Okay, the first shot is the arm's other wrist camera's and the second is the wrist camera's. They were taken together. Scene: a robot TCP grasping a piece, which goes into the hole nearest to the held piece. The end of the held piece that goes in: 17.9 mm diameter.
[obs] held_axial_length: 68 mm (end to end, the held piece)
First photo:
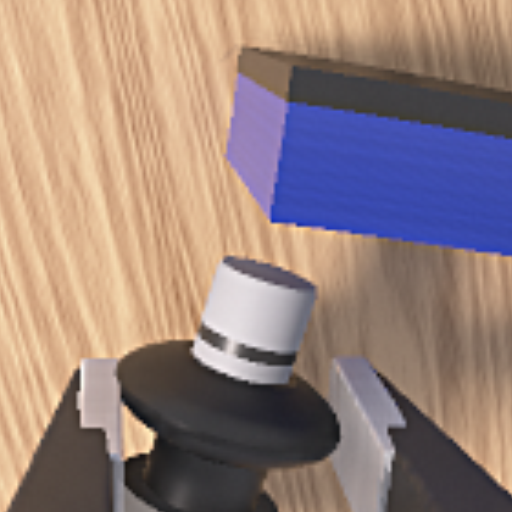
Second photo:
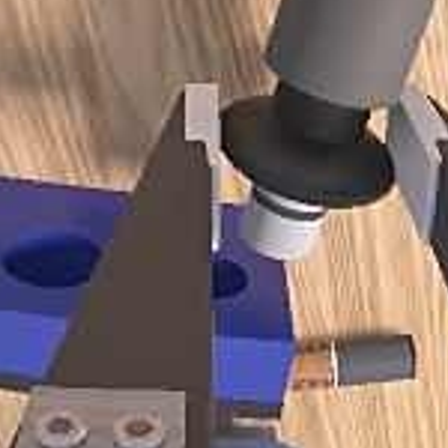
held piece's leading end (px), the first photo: (269, 273)
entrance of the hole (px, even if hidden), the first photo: (355, 208)
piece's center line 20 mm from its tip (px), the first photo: (235, 379)
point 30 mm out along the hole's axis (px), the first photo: (324, 370)
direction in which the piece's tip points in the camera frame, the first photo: [0.26, -0.93, -0.28]
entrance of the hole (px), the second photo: (210, 276)
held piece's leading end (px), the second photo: (274, 238)
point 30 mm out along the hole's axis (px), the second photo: (227, 166)
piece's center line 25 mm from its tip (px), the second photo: (307, 146)
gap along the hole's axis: 13.2 mm
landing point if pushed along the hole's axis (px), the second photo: (266, 284)
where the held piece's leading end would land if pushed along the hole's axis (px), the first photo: (281, 198)

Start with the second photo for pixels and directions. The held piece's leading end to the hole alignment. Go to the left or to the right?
left

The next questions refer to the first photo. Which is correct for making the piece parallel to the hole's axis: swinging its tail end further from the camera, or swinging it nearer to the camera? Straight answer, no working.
further

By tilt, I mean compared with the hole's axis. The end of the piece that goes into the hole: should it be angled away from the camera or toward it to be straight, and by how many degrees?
Toward the camera, 3°
